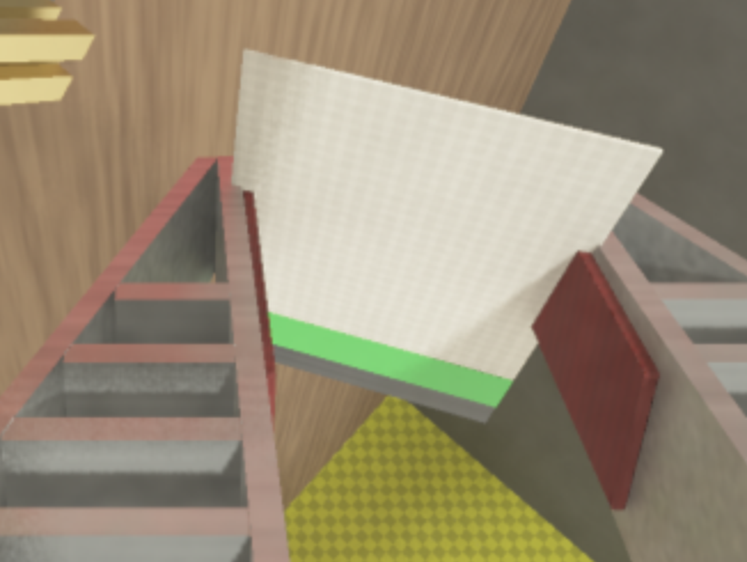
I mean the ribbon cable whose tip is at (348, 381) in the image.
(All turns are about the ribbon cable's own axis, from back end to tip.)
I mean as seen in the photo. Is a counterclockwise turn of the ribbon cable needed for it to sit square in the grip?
yes

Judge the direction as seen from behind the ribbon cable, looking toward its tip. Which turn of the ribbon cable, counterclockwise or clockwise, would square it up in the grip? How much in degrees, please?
counterclockwise, 17 degrees

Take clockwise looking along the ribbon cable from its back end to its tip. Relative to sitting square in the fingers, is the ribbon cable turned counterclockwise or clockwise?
clockwise

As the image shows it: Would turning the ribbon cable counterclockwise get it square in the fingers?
yes

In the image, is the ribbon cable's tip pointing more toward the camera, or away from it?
away
